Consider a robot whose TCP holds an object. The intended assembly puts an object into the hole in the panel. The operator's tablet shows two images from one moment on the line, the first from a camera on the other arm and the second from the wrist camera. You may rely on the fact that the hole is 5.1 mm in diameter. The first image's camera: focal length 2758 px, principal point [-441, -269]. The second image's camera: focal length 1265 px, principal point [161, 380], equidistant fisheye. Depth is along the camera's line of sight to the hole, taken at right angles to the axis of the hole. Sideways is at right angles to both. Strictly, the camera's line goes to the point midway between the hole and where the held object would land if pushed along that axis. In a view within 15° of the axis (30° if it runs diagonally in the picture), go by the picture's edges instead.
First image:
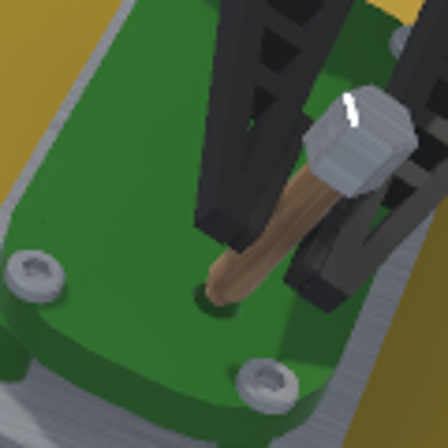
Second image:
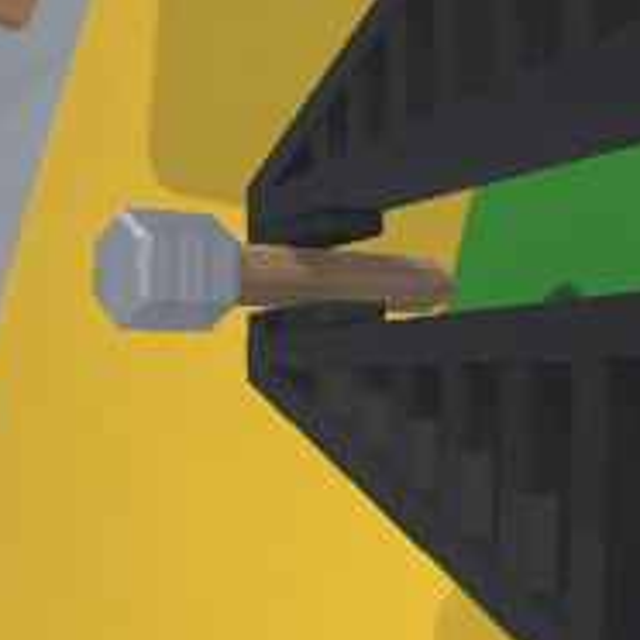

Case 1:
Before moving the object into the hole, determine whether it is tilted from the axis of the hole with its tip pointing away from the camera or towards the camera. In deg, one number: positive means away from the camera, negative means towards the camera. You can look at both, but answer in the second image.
6.9
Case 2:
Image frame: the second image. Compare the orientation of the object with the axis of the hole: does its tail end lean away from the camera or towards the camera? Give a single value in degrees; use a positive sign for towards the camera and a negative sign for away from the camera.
6.9
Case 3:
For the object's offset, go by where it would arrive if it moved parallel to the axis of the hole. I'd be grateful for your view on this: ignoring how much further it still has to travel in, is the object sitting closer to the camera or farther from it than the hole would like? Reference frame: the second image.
farther
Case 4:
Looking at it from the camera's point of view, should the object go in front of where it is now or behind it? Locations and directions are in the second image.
front
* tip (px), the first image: [215, 296]
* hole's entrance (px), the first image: [218, 299]
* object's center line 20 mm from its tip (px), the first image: [322, 181]
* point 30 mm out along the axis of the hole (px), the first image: [297, 96]
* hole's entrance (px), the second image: [559, 313]
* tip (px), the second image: [446, 287]
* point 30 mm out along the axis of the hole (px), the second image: [263, 181]
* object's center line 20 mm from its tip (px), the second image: [245, 275]
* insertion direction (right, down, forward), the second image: [0.84, 0.27, 0.47]
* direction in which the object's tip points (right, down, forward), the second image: [0.86, 0.00, 0.51]
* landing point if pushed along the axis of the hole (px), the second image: [503, 312]
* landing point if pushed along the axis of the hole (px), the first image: [198, 340]
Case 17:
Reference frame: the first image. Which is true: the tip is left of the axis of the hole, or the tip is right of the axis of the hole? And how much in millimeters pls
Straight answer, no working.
left, 0.4 mm
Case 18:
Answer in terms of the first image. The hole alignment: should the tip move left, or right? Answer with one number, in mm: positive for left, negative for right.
-0.4
